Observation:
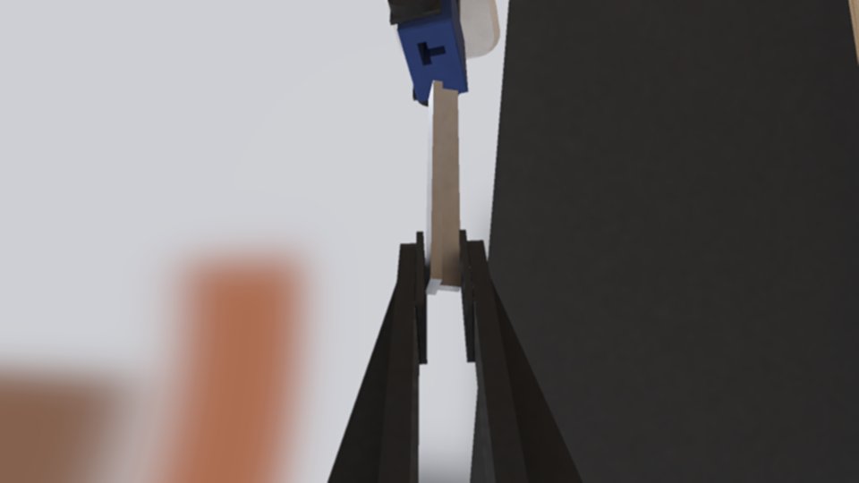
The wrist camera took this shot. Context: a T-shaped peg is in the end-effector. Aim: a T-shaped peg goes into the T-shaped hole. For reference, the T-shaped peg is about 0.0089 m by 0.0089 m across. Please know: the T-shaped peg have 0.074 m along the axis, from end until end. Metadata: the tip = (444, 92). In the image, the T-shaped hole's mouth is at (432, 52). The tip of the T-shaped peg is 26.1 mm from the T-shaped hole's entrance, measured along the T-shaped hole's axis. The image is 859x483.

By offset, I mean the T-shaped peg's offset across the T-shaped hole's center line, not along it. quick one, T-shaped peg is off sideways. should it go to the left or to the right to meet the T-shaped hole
to the left

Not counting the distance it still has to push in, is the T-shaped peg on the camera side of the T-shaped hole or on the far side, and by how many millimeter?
On the camera side, 0.7 mm.

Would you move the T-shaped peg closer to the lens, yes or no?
No

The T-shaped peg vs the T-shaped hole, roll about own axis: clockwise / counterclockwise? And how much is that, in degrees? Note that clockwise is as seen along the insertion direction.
Clockwise, 23°

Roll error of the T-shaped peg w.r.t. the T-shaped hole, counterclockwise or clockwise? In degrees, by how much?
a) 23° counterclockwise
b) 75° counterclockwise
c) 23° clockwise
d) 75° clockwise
c

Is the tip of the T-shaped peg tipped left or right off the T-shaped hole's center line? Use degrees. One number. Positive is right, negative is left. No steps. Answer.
1

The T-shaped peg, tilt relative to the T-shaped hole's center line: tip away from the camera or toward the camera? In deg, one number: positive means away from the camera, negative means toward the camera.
-9

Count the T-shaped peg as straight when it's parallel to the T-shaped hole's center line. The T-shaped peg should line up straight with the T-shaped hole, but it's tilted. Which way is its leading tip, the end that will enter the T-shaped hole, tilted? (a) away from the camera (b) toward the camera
b
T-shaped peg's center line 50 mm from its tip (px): (444, 214)
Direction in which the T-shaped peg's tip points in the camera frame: [0.02, -0.84, 0.54]
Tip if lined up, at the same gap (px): (432, 94)
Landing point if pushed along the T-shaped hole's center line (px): (442, 50)
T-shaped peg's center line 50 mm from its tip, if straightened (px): (447, 195)
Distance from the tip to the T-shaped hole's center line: 3.8 mm
